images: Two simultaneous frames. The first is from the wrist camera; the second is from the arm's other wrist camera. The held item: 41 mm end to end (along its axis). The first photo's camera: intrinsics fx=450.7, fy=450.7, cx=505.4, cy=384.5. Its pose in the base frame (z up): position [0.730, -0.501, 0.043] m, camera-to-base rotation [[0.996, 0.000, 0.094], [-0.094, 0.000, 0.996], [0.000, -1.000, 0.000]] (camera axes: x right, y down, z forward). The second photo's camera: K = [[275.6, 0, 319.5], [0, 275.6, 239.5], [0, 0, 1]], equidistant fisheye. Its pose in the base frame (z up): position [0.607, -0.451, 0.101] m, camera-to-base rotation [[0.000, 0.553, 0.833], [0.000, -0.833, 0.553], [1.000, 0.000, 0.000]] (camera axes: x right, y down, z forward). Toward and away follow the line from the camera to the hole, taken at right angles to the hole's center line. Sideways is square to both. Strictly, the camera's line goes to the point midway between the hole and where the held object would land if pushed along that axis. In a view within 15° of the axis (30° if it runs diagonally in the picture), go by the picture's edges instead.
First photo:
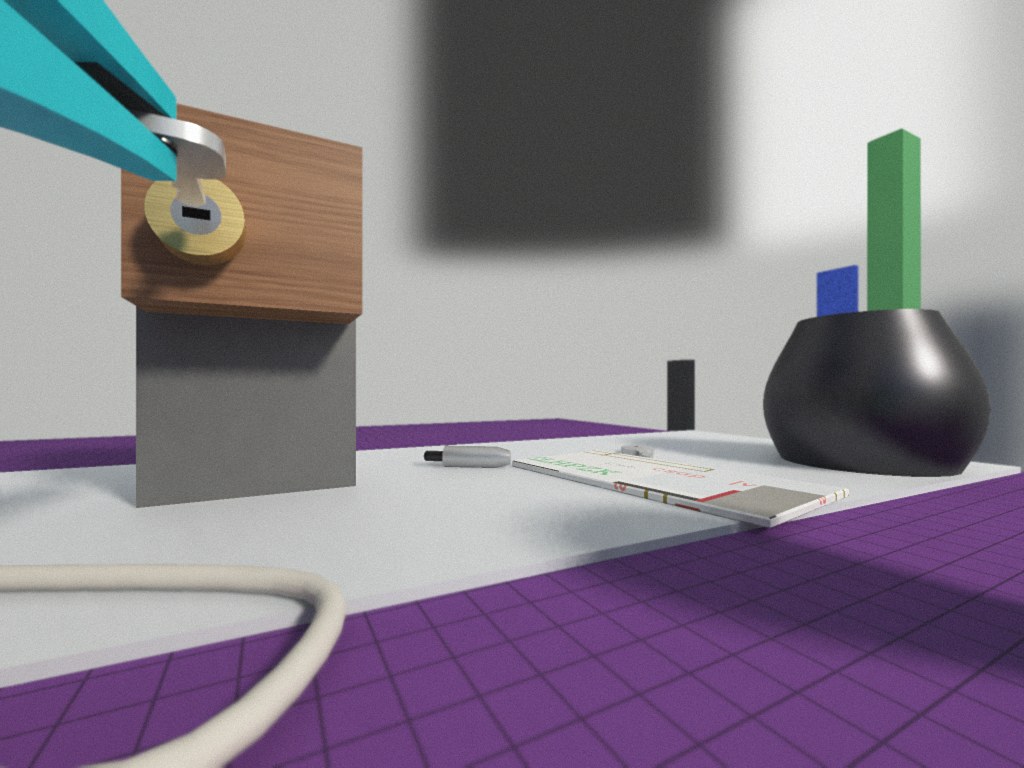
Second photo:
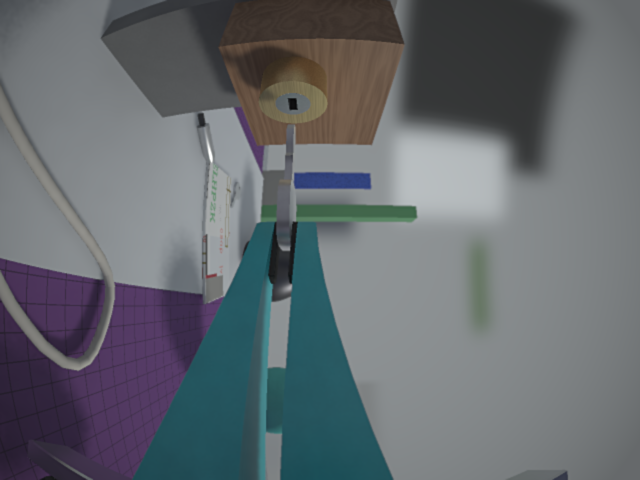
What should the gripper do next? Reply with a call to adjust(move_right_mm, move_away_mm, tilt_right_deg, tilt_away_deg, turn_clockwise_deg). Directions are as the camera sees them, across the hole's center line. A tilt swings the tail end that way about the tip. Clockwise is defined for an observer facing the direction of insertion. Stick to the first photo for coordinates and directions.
adjust(-0.3, 0.1, 0, 0, 0)
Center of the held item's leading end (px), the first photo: (192,201)
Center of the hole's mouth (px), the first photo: (196,213)
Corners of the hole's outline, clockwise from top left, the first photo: (181,205), (210,210), (210,220), (181,216)
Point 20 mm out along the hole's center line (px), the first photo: (184,186)
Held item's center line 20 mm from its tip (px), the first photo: (180,170)
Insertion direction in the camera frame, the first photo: [-0.46, 0.00, 0.89]
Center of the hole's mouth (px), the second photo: (292,104)
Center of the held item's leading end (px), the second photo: (291,126)
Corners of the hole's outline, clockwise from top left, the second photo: (287,98), (296,97), (297,109), (289,110)
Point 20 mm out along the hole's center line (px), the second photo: (290,152)
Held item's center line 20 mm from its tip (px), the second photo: (288,180)
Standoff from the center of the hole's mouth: 9.4 mm
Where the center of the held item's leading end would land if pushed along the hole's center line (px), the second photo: (292,104)
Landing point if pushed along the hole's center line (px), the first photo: (197,213)
